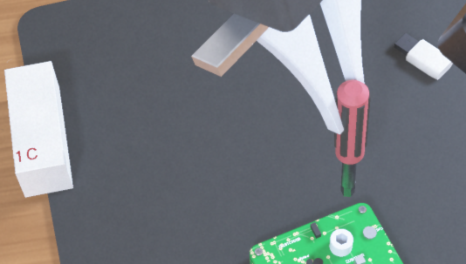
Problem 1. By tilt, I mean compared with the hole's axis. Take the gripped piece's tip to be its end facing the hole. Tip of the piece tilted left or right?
Right
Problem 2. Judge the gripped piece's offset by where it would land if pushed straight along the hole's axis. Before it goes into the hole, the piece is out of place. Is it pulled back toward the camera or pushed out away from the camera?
Pulled back
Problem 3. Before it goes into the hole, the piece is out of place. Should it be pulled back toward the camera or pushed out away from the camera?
Pushed out
